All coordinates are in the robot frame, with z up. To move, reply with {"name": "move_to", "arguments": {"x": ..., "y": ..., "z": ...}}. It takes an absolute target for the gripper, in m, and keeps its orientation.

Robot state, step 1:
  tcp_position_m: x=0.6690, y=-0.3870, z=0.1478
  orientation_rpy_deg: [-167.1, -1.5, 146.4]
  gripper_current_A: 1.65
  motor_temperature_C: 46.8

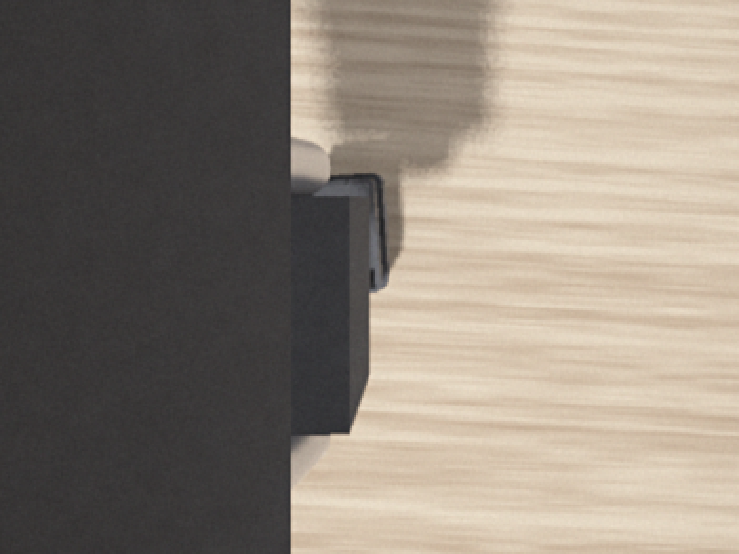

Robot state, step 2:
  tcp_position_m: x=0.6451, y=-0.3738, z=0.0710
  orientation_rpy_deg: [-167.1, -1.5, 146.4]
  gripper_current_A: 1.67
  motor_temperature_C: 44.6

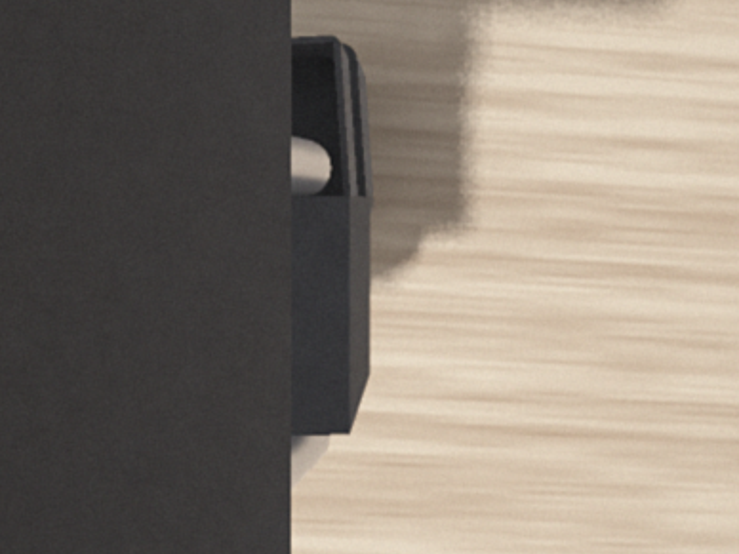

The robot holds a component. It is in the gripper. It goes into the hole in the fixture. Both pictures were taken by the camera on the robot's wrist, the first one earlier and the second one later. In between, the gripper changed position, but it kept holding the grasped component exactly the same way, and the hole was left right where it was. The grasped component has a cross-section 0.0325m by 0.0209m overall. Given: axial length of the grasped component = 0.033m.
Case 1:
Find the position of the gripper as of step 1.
x=0.6690, y=-0.3870, z=0.1478
